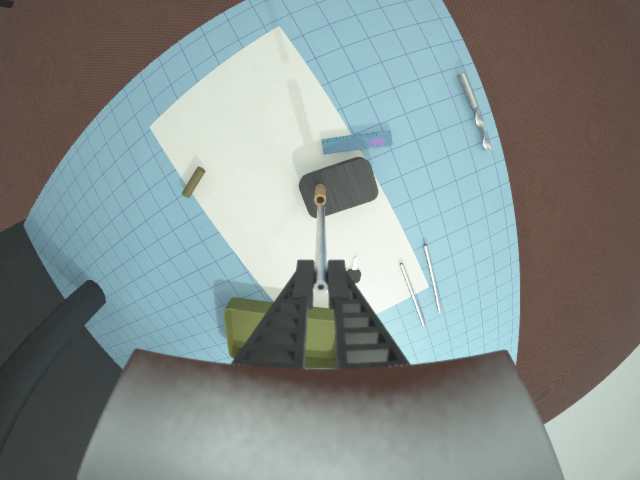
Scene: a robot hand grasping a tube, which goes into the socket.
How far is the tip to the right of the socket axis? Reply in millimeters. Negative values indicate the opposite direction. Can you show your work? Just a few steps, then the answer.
Tip at [321, 207], socket at [320, 200]
Gap along the axis ≈ 17.2 mm
Pushed straight in, it lands at [321, 202]
Its miss has a component of 1.0 px right
Scale that way ≈ 1.06 px/mm
Offset = 1.0 / 1.06 = 0.9 mm
=> +0.9
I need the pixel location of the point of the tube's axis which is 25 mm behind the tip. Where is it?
[321, 216]
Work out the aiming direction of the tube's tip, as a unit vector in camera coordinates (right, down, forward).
[0.00, -0.39, 0.92]
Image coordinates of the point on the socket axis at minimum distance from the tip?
[320, 204]
